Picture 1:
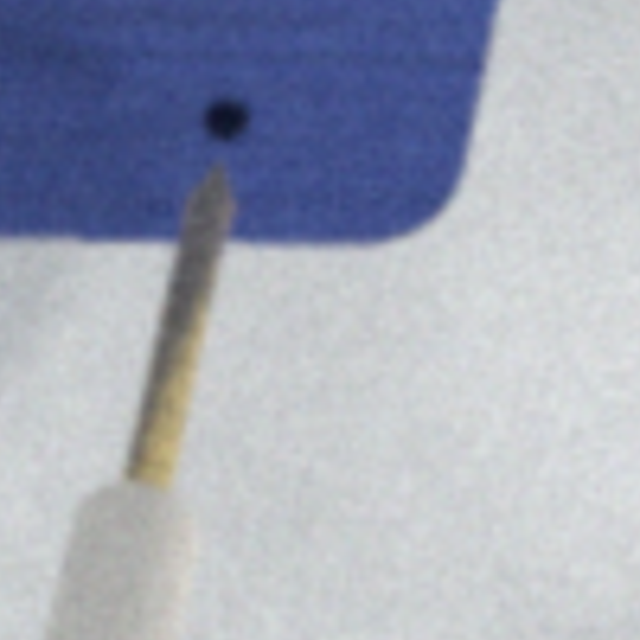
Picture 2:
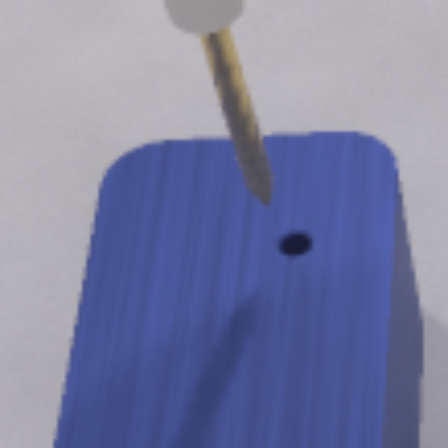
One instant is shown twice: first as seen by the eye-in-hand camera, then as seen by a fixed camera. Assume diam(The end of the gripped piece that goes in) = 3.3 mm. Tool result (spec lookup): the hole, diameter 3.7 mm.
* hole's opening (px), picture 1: [225, 122]
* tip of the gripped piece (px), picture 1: [219, 162]
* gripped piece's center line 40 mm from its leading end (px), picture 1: [132, 550]
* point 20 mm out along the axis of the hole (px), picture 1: [243, 294]
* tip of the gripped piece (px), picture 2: [266, 205]
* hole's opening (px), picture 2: [295, 243]
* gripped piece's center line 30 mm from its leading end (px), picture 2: [220, 50]
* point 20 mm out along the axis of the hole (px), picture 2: [269, 120]
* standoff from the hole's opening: 7.7 mm
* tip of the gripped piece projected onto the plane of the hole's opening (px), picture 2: [277, 250]
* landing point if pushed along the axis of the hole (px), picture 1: [213, 99]
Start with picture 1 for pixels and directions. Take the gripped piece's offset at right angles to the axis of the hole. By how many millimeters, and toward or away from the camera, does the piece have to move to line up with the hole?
2.2 mm away from the camera.
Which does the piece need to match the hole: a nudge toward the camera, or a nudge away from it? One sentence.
It needs a nudge away from the camera.
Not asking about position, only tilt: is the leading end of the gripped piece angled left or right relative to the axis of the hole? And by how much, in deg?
right, 11°
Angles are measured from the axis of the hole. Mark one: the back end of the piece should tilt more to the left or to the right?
right
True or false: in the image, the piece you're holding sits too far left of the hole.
True
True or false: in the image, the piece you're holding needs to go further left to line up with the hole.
False
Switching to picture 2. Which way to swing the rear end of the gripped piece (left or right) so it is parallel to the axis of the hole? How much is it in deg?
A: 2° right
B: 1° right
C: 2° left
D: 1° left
A
